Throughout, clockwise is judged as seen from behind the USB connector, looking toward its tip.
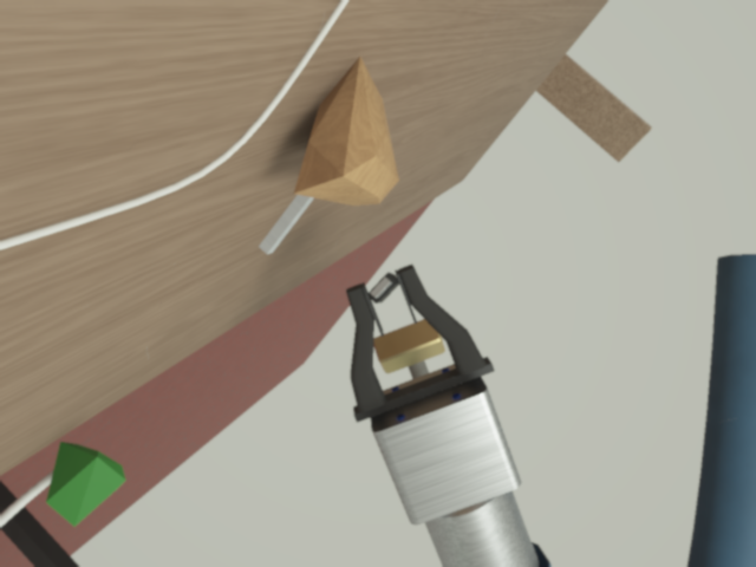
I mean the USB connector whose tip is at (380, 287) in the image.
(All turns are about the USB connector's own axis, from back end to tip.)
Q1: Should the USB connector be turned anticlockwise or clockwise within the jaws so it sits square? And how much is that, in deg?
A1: Anticlockwise, 26°

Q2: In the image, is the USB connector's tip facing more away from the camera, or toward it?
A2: Toward
